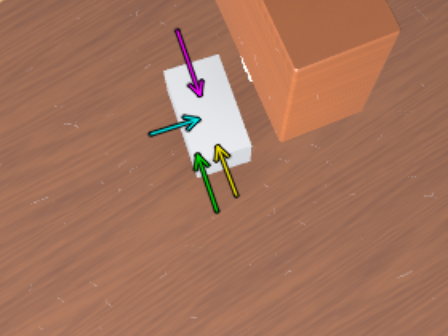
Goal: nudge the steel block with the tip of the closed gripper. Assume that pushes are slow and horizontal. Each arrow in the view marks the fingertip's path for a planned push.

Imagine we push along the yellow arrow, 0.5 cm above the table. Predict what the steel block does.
It slides along with almost no turn.
